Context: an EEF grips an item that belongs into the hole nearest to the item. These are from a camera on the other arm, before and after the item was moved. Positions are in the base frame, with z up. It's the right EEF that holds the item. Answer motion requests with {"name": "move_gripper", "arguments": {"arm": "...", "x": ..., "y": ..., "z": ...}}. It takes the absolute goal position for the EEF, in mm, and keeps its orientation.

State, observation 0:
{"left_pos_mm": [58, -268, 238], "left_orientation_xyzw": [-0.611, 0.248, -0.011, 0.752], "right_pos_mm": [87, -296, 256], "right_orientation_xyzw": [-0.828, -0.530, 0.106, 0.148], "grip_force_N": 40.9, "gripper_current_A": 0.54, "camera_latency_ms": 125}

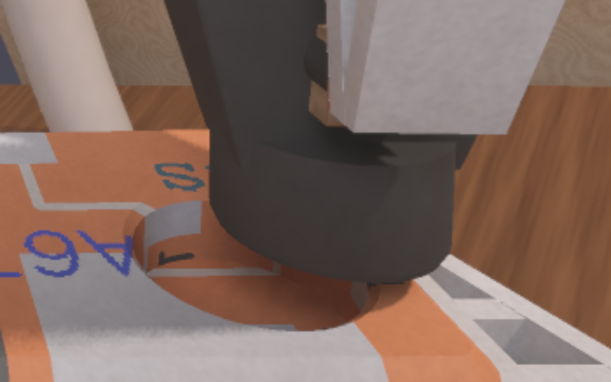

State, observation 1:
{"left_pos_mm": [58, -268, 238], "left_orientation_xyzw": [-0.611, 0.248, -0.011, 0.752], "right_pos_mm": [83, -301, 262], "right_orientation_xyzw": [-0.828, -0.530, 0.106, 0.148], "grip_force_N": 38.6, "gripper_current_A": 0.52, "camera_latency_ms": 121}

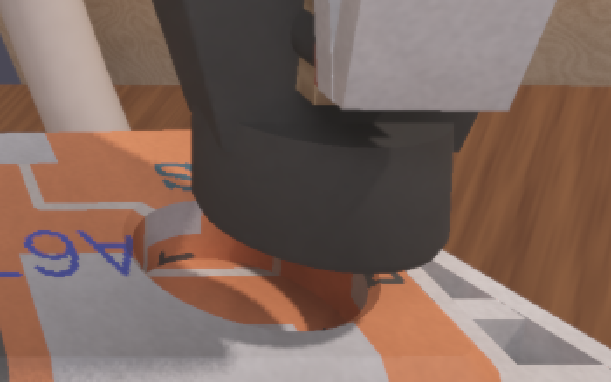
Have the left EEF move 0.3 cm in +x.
{"name": "move_gripper", "arguments": {"arm": "left", "x": 61, "y": -268, "z": 238}}
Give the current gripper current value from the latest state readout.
0.52 A
